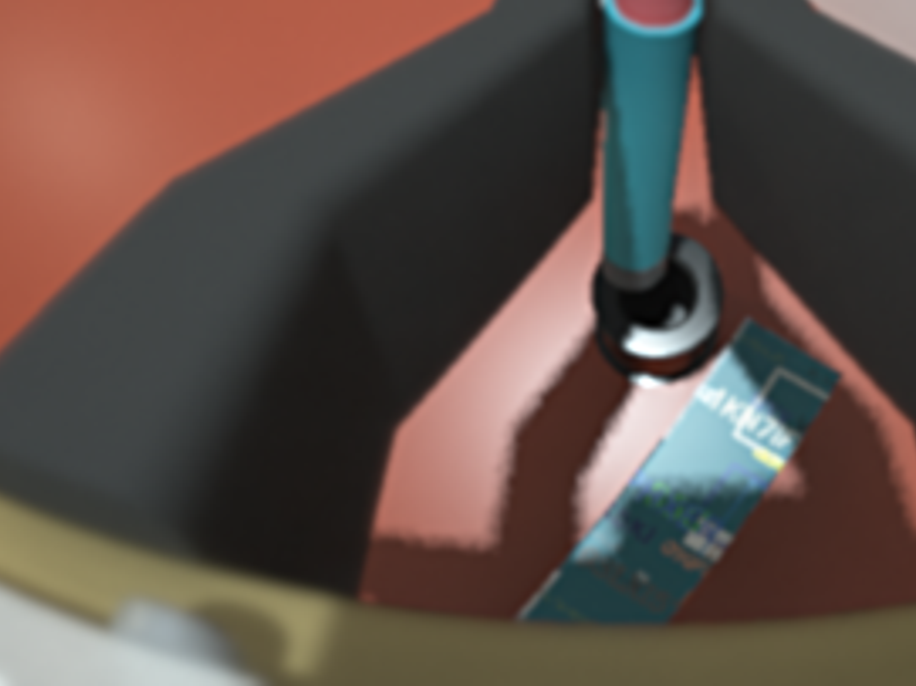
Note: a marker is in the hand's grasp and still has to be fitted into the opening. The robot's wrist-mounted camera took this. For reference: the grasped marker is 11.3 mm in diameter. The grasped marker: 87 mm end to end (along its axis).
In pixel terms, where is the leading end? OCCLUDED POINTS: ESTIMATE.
[632, 263]
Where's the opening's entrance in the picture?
[656, 291]
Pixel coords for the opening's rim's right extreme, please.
[695, 291]
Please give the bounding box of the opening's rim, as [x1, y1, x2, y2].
[618, 255, 695, 328]
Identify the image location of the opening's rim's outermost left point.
[618, 291]
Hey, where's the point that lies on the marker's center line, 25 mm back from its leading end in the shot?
[638, 190]
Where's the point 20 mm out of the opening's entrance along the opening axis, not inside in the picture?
[657, 268]
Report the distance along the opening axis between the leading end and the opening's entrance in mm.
Unclear when looking along the axis: about 0 to 12 mm. A side view would settle it.
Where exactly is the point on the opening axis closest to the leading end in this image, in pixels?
[657, 285]
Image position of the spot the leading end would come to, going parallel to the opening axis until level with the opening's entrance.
[633, 271]
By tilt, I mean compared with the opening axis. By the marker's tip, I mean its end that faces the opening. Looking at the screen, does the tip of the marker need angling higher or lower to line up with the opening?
Higher
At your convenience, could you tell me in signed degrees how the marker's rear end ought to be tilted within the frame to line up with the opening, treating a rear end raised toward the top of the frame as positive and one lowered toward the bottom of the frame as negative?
-14.2°
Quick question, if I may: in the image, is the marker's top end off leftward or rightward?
It is off 3.1° rightward.
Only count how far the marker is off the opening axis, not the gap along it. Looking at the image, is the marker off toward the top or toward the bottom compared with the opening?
It's off toward the top of the image.
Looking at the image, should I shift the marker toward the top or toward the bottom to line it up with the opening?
Shift it toward the bottom of the image.
